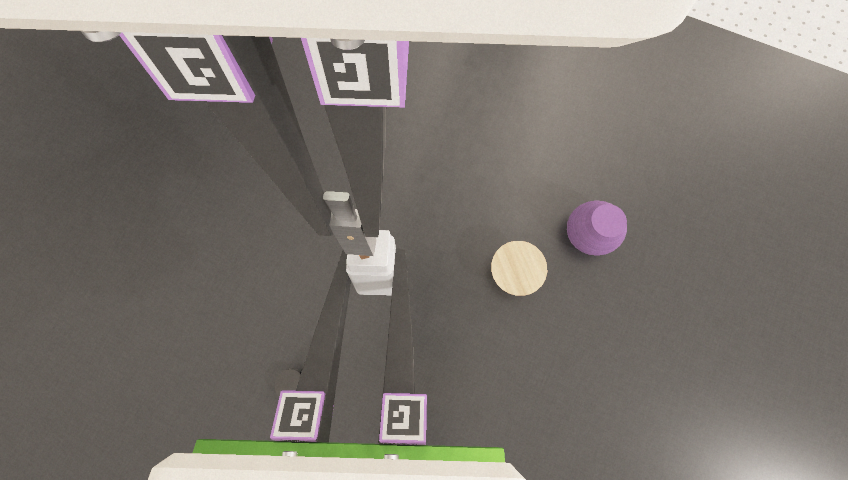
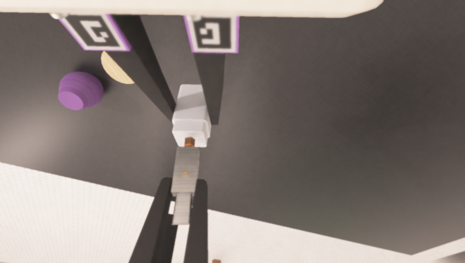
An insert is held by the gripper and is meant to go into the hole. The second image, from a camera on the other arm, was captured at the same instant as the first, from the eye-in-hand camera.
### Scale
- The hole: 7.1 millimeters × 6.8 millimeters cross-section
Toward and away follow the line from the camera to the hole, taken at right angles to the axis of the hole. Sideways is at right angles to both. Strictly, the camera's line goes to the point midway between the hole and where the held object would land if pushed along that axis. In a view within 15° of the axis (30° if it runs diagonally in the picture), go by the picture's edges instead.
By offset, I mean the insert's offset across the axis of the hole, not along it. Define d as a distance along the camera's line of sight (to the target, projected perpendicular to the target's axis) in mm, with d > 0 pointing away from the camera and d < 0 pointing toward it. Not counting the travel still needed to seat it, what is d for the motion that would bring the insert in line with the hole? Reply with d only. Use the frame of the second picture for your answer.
4.7

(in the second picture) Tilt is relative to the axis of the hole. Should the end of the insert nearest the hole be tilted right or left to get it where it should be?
right
